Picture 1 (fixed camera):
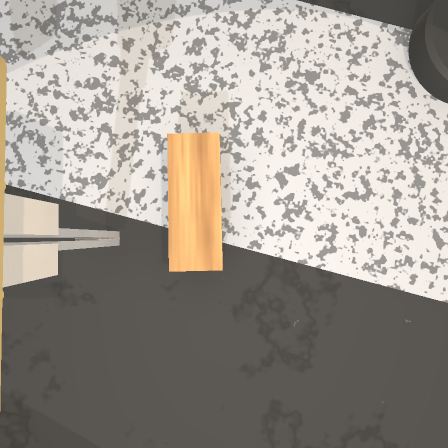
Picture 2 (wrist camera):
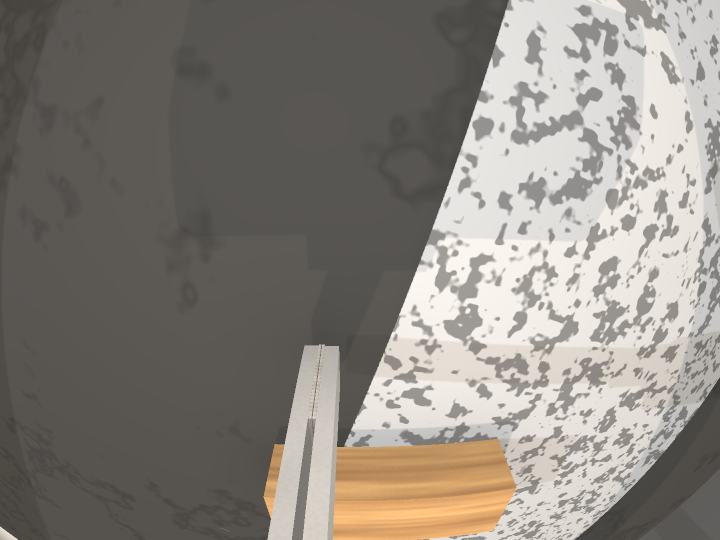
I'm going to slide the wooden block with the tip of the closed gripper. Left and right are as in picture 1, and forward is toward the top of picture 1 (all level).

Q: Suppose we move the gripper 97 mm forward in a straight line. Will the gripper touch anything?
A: No.
